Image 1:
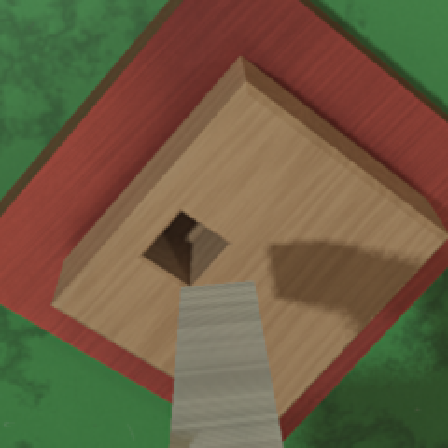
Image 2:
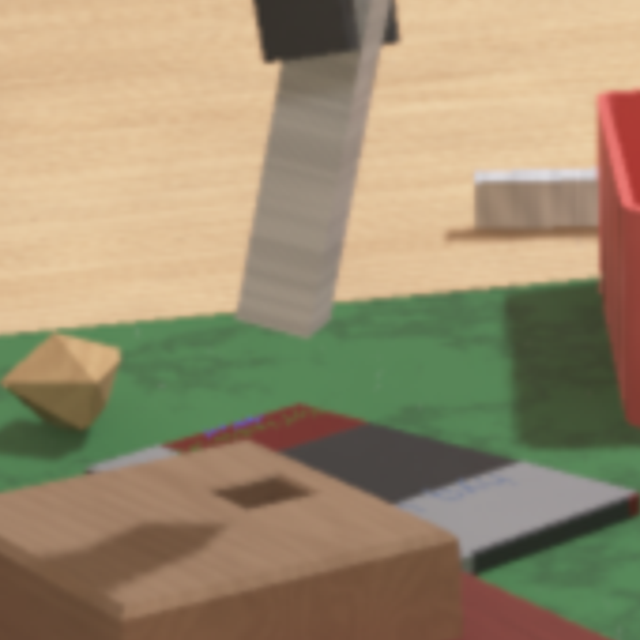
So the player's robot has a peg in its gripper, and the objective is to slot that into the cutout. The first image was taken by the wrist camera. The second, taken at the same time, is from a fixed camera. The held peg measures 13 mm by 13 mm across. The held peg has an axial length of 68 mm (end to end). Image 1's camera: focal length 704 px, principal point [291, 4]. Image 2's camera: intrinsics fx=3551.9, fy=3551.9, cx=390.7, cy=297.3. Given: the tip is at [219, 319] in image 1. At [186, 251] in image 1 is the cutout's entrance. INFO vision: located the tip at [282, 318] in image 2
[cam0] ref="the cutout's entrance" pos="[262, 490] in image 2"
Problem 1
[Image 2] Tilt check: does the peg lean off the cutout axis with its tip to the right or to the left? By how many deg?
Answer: Left, 12 degrees
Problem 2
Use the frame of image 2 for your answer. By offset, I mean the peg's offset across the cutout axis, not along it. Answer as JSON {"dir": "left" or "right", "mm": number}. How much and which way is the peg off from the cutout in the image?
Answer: {"dir": "right", "mm": 4.8}
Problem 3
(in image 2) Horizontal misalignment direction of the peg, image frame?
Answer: right
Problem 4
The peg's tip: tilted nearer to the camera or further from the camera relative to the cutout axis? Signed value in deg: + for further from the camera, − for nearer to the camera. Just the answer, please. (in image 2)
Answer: 4
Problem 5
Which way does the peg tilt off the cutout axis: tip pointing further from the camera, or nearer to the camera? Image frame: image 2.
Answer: Further
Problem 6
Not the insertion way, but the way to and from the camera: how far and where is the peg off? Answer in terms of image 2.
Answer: 8.3 mm too close to the camera
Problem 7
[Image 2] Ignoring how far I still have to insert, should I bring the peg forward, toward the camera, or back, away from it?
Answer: I should bring it back.
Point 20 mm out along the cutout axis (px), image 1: [185, 310]
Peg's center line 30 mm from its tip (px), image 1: [224, 423]
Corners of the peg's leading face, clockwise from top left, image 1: [180, 287], [254, 280], [257, 351], [184, 359]
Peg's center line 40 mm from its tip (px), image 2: [324, 92]
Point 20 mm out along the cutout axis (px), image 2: [257, 379]
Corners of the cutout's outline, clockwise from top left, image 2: [207, 488], [275, 473], [317, 492], [248, 508]
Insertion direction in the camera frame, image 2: [0.03, 0.97, 0.25]
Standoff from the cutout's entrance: 32.8 mm
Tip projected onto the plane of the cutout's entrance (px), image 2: [290, 504]
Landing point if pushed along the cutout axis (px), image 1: [213, 220]
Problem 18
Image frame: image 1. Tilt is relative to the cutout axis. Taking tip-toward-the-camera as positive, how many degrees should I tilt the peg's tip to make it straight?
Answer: 13 degrees
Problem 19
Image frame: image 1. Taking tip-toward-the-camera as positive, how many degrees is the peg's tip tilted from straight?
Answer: -13 degrees
